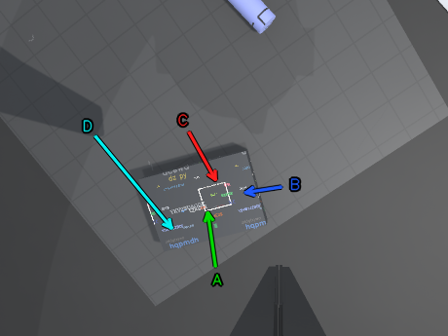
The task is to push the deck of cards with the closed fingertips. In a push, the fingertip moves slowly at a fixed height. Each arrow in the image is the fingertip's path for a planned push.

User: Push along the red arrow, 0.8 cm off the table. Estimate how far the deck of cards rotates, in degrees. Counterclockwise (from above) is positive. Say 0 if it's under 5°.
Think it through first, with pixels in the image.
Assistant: The push goes from [189, 132] to [215, 179].
In the image, it goes mostly down.
The center of mass is at [205, 200].
The push's line passes right of the center of mass.
Pushing down, right of the center of mass, turns it clockwise.
Answer: -20
